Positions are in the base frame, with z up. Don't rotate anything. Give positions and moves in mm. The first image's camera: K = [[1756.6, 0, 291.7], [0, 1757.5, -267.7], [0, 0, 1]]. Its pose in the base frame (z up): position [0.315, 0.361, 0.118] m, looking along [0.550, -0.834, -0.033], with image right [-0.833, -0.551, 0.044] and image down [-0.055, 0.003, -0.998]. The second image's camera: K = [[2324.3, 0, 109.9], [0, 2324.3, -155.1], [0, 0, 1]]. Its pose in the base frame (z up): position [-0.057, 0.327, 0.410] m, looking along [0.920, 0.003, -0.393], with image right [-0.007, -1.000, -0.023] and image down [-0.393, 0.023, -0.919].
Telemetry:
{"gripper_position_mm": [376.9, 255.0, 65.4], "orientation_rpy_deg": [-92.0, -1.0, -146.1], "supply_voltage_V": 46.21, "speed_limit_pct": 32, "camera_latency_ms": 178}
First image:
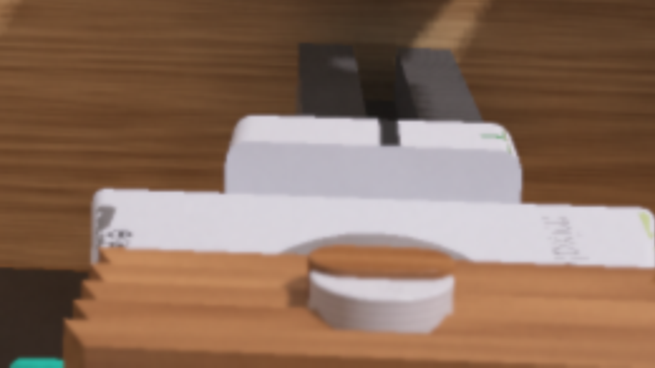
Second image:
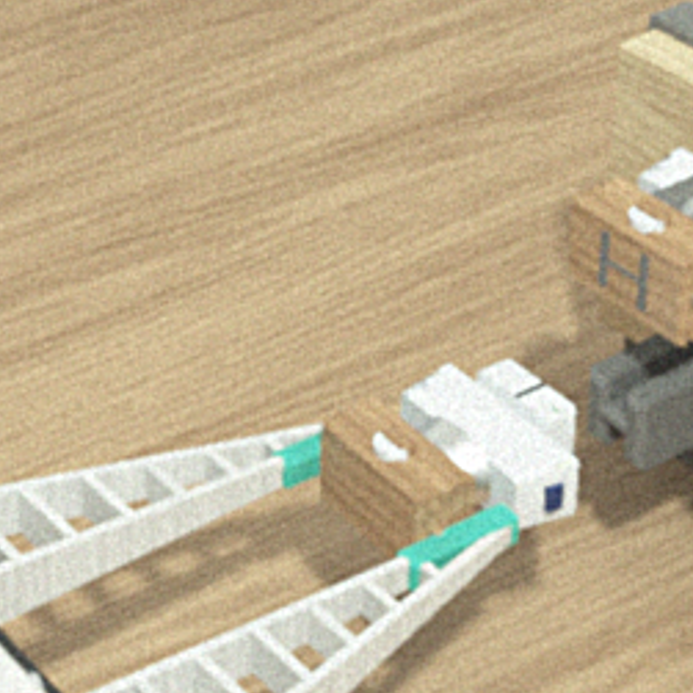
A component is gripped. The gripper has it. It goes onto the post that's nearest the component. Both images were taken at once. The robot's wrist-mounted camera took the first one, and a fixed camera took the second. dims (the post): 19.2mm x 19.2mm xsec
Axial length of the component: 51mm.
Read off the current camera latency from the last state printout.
178 ms

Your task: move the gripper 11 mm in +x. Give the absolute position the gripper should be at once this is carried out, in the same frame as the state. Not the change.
[387.9, 255.0, 65.4]

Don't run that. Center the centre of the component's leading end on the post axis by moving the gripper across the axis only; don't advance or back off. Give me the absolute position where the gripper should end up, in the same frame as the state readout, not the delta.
[373.5, 252.7, 59.6]
